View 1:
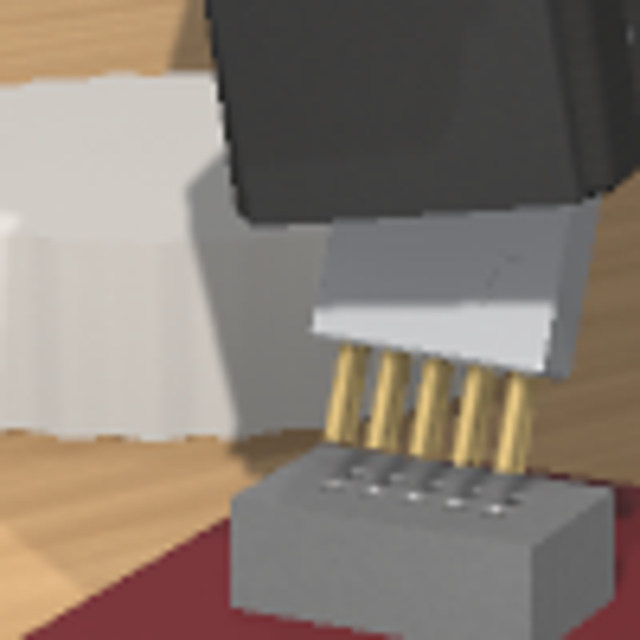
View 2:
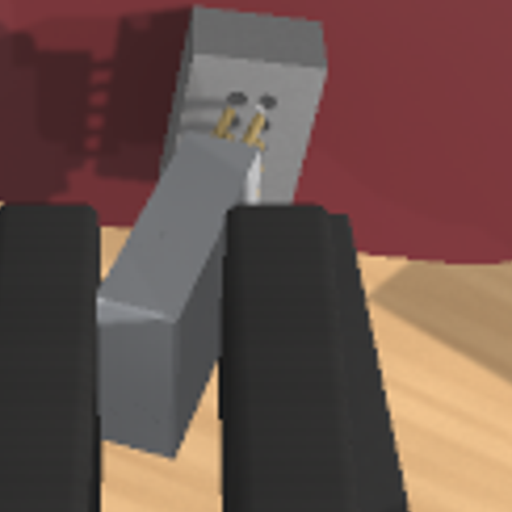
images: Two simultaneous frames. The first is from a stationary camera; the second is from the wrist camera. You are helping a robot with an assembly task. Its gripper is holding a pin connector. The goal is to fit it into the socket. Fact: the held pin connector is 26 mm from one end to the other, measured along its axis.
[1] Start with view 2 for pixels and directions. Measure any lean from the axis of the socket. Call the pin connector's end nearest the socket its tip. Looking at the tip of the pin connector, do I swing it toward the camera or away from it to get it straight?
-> Toward
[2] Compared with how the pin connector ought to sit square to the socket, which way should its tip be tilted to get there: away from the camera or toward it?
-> Toward it
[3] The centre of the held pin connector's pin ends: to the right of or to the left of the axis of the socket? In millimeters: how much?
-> 0.0 mm
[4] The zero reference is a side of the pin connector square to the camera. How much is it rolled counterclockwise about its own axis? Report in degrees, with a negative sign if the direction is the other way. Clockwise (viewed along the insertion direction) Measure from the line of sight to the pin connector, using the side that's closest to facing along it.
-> 18.2
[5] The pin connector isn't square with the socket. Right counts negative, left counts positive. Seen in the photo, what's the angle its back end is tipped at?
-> 18.8°
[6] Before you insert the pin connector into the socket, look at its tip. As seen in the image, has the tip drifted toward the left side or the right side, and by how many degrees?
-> The right side, 18.8 degrees
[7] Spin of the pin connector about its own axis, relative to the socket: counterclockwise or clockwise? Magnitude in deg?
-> 8.4 degrees counterclockwise
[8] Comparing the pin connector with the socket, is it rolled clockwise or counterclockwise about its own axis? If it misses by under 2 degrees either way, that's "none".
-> Counterclockwise
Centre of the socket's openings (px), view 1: (423, 493)
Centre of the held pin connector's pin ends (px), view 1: (423, 456)
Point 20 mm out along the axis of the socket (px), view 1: (423, 149)
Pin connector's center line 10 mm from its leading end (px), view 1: (454, 281)
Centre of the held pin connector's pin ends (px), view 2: (241, 164)
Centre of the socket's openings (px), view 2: (240, 146)
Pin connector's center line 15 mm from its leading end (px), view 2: (185, 279)
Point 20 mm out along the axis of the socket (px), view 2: (251, 326)
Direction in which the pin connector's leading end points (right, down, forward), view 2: [0.32, -0.46, 0.83]
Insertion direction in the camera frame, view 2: [-0.01, -0.56, 0.83]
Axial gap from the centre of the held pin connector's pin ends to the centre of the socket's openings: 2.2 mm
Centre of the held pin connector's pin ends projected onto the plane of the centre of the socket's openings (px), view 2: (240, 146)
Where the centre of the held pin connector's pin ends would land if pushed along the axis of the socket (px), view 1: (423, 493)
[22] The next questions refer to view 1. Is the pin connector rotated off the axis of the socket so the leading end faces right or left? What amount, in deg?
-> 10.0 degrees left
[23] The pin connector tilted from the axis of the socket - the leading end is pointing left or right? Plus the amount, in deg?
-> 10.0 degrees left
